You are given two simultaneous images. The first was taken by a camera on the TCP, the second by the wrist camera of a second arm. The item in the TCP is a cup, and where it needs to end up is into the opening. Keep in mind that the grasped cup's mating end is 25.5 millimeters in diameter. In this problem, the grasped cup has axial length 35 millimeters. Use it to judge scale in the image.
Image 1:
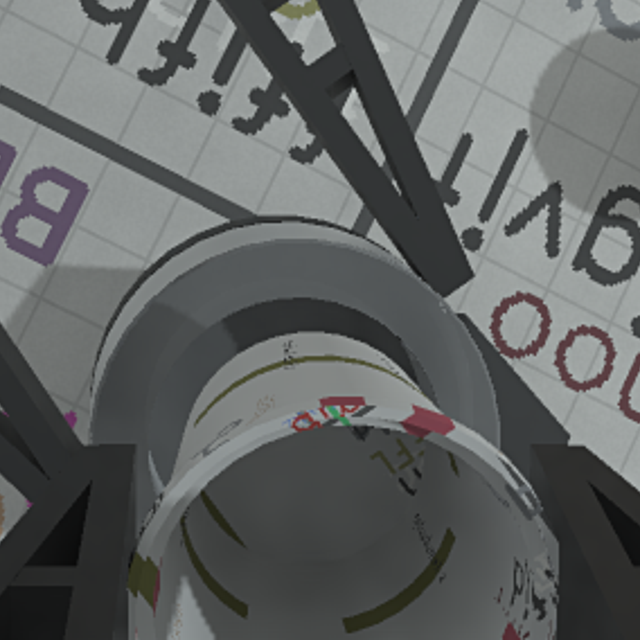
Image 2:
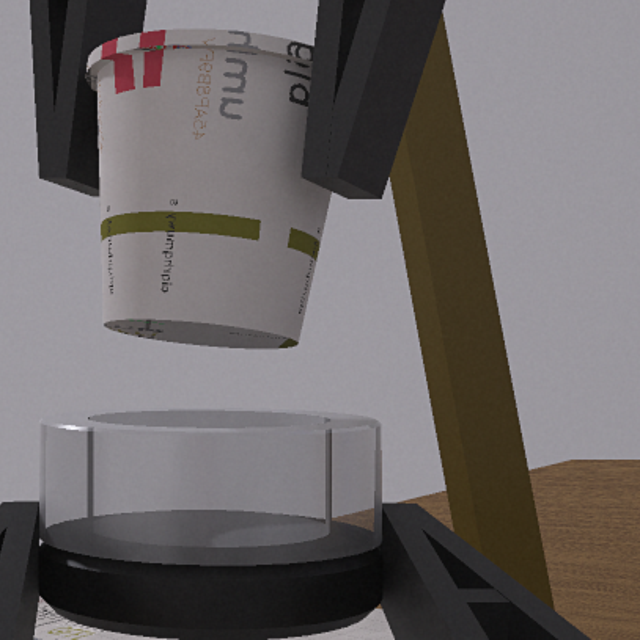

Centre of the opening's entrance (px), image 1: [296, 444]
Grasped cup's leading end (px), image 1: [308, 451]
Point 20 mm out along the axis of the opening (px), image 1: [317, 493]
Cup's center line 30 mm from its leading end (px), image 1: [340, 588]
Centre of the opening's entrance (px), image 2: [208, 418]
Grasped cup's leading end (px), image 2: [200, 334]
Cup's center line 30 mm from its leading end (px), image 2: [221, 114]
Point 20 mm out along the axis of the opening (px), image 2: [208, 266]
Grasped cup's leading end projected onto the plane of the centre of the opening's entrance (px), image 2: [200, 419]
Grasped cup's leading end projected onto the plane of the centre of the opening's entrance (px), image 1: [297, 427]
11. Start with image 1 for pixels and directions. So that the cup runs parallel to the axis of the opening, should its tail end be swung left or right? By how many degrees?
Right, 0.8 degrees
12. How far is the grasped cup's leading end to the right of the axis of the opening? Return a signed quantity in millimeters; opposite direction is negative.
0.1
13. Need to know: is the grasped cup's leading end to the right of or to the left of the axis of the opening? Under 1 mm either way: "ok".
ok
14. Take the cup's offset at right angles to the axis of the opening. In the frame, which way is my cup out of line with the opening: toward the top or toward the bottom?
top
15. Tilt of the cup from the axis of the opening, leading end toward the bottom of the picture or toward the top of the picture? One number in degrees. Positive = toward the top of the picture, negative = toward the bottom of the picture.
9.1
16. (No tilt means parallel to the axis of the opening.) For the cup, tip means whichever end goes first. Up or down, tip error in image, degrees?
Up 9.1°
